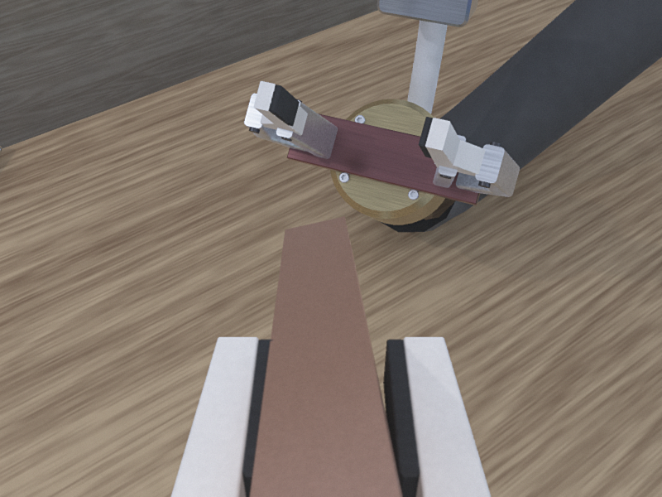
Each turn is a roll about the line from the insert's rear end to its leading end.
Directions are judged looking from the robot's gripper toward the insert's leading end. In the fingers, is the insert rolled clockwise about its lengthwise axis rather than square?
no
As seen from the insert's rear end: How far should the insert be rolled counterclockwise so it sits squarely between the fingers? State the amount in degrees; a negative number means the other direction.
-12
